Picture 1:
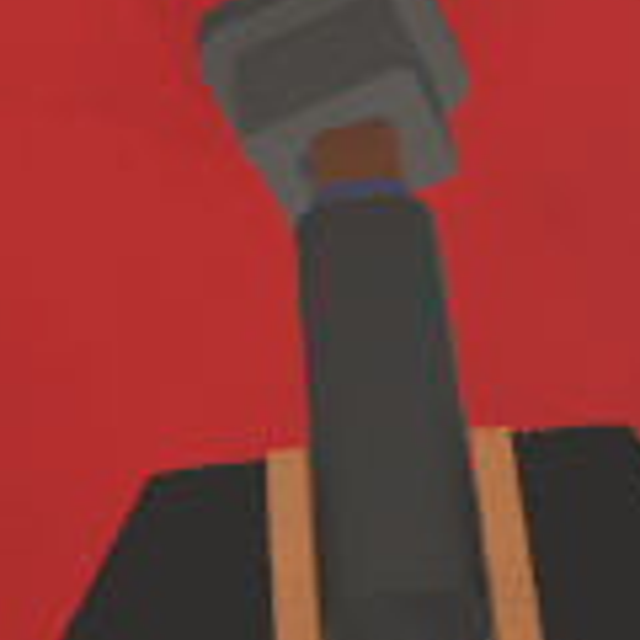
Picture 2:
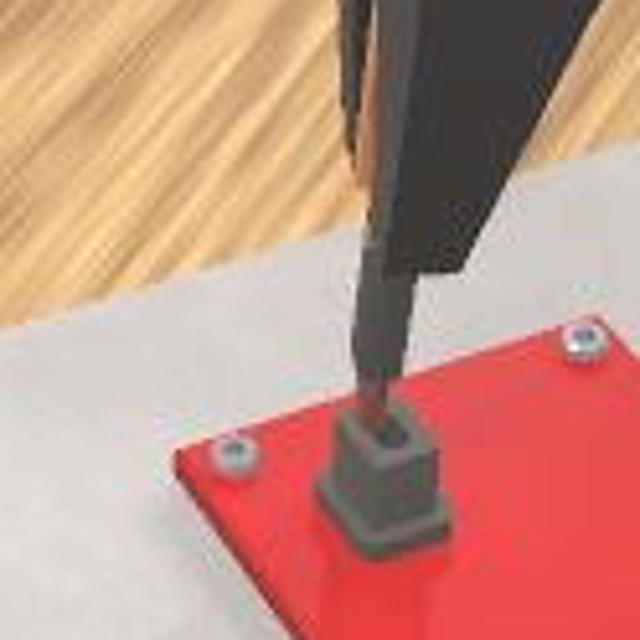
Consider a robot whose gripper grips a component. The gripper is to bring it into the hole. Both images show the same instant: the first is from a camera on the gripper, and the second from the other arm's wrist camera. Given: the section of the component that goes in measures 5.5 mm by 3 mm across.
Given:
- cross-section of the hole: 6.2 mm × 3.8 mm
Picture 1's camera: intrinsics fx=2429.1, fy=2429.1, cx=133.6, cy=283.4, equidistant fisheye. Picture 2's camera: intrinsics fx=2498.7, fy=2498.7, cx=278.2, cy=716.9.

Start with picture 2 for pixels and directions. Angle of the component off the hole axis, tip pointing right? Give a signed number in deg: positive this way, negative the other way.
-4

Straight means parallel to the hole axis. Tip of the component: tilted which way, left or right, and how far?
4° to the left

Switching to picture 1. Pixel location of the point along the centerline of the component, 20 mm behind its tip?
x=380, y=379

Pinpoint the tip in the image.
x=355, y=145

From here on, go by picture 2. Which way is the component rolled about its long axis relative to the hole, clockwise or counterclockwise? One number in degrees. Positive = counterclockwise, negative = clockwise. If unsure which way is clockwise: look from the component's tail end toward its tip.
-18

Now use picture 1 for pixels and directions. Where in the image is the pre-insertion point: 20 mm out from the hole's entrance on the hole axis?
x=398, y=364

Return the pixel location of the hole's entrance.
x=352, y=155

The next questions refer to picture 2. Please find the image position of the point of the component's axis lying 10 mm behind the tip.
x=378, y=347

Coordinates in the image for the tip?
x=368, y=415

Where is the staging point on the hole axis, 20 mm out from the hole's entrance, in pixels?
x=395, y=285

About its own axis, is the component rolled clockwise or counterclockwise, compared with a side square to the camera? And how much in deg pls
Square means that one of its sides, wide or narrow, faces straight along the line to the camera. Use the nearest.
Unclear from this view: somewhere between 7° counterclockwise and 45° counterclockwise. I'd look again from closer, or from another side.

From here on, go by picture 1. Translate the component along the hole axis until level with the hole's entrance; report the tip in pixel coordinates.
x=350, y=123

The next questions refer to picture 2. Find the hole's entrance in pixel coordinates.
x=387, y=430

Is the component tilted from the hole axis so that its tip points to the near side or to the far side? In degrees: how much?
far side, 3°

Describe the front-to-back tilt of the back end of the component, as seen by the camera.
Leaning toward the camera

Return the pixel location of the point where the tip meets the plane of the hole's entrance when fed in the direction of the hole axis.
x=367, y=432

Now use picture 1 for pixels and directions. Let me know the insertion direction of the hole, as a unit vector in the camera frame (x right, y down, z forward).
[-0.04, -0.58, 0.82]
